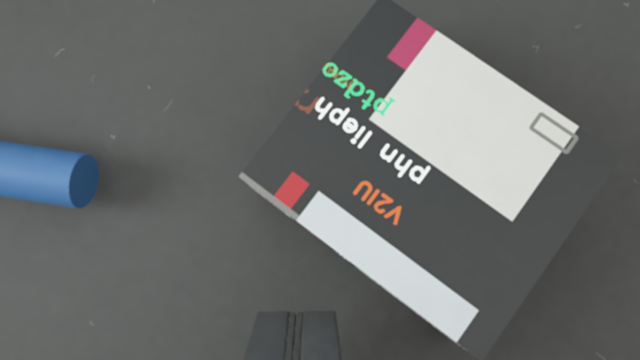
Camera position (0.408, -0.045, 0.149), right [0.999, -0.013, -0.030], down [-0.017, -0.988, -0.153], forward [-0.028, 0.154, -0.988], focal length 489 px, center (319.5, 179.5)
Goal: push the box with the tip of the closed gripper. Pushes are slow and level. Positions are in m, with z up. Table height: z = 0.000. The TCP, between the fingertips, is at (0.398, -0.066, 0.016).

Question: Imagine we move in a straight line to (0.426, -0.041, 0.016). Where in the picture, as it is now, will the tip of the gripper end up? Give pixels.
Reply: (402, 242)

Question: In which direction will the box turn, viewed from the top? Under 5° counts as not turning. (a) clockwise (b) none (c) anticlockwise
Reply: c

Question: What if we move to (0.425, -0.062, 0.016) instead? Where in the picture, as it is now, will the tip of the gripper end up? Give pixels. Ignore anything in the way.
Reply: (399, 320)
